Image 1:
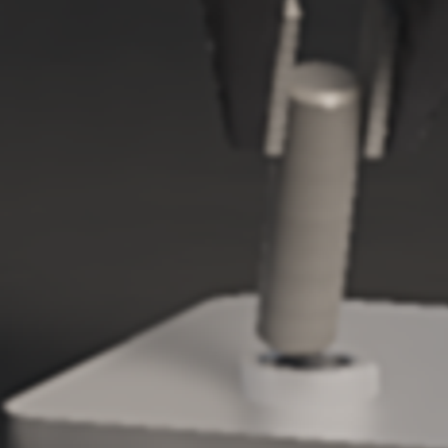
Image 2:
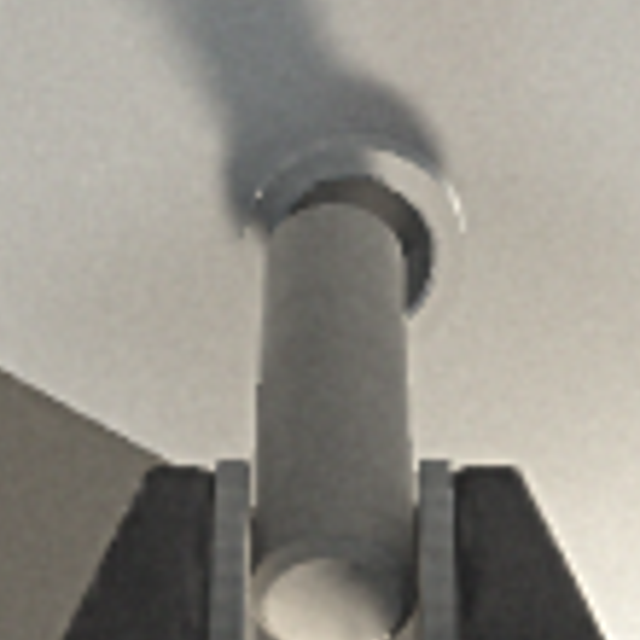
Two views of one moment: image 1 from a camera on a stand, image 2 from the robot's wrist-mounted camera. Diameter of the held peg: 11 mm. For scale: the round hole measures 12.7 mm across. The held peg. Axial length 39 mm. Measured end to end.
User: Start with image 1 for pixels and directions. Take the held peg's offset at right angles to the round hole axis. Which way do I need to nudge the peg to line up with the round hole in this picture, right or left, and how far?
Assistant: Right, 1.7 mm

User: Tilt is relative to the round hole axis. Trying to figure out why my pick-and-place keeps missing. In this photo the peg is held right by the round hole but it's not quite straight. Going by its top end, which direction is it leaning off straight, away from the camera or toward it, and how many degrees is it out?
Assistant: Toward the camera, 18°

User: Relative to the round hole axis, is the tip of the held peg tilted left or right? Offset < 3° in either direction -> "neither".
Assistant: Left

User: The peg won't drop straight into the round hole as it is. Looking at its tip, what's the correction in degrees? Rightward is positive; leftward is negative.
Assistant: +6°
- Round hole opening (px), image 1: (308, 359)
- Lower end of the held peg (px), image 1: (295, 340)
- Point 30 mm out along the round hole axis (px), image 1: (306, 137)
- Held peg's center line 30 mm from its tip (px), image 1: (316, 141)
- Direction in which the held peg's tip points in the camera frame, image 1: [-0.13, 0.83, 0.54]
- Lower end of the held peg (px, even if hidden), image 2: (332, 254)
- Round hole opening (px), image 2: (353, 256)
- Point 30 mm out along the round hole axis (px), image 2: (335, 386)
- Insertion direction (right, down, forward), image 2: [0.09, -0.24, 0.97]
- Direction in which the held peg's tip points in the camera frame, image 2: [0.03, -0.54, 0.84]
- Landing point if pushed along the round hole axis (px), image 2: (334, 244)
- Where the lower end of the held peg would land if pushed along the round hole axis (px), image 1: (295, 358)

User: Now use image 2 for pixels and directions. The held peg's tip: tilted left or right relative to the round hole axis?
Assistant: Left

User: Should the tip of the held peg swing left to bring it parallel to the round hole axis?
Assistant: No
